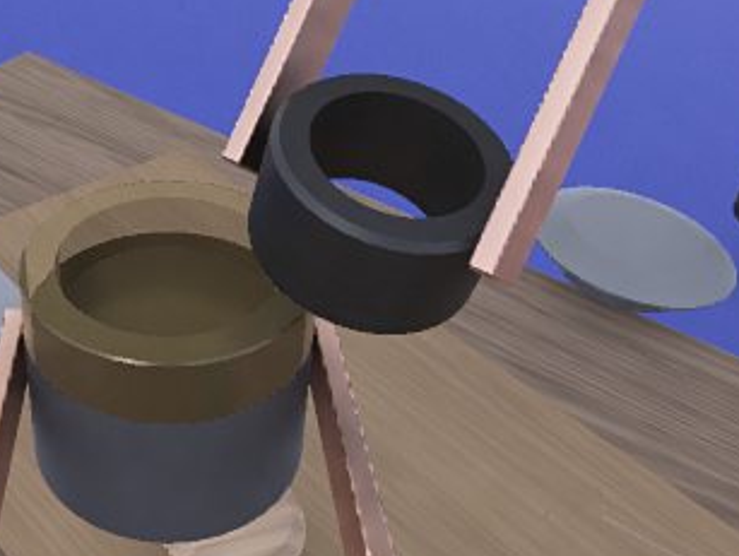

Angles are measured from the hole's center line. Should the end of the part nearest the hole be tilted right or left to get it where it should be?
right
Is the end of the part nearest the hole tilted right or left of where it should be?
left
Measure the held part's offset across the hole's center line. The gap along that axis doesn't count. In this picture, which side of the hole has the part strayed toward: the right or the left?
It has strayed toward the right.
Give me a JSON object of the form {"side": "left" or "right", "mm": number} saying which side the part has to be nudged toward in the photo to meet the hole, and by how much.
{"side": "left", "mm": 32}
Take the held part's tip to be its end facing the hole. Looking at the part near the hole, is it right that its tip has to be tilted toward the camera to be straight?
Yes
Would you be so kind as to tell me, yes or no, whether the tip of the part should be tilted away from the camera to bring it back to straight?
No
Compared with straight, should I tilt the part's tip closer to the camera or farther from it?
Closer to the camera.
